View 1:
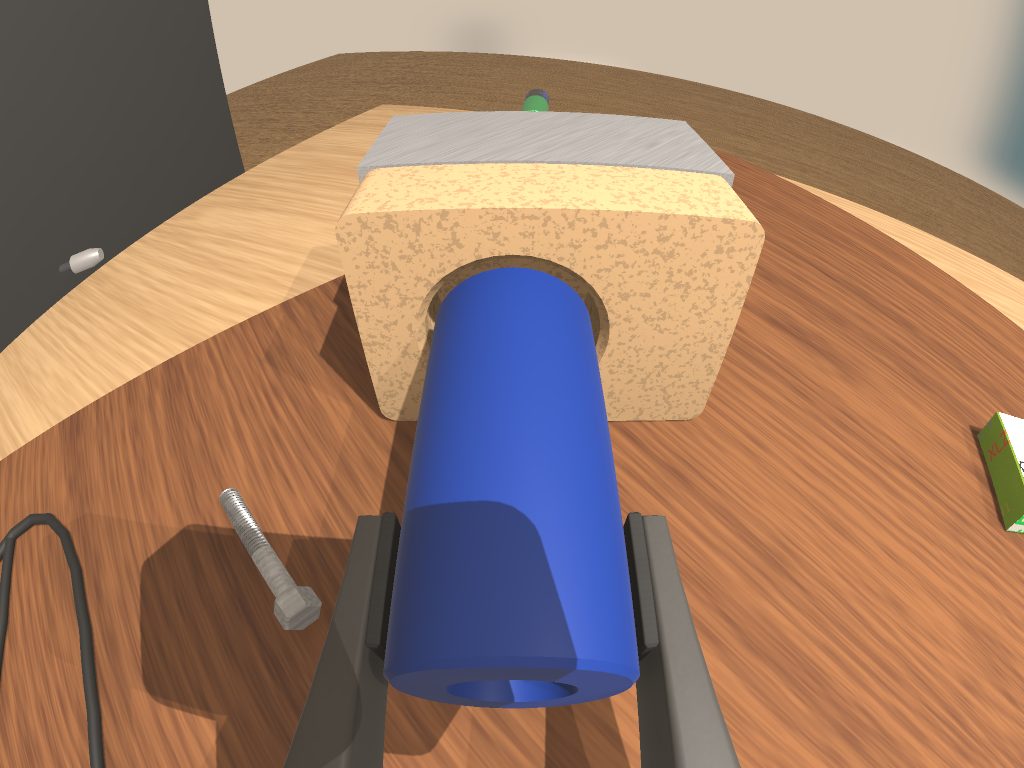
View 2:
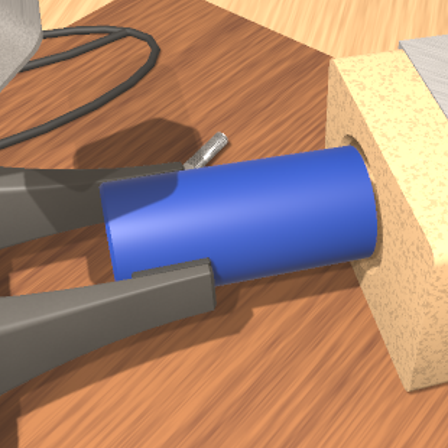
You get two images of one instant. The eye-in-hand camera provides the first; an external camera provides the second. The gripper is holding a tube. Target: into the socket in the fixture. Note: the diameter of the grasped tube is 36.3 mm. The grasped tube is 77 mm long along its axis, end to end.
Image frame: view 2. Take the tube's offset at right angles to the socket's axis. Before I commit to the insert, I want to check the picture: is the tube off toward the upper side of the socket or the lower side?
It's off toward the upper side in the picture.
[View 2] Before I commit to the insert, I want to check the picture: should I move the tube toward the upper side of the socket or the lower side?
Move it toward the lower side in the picture.
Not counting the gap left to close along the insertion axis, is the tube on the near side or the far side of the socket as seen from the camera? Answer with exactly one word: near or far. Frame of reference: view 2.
near
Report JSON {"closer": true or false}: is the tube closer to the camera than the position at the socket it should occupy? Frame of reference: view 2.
{"closer": true}
